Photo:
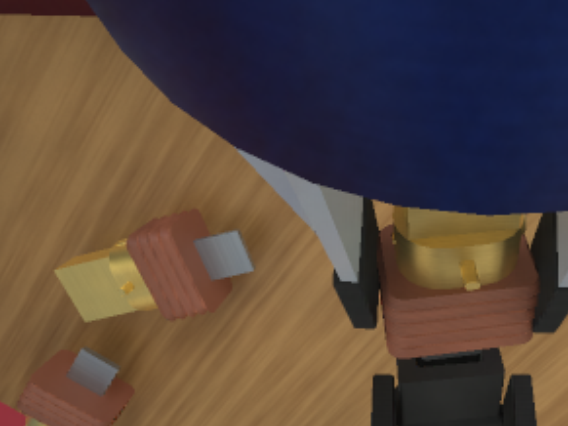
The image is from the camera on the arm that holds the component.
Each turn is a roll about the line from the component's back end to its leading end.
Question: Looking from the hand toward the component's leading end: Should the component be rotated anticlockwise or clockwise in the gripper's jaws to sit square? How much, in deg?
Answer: Clockwise, 11°
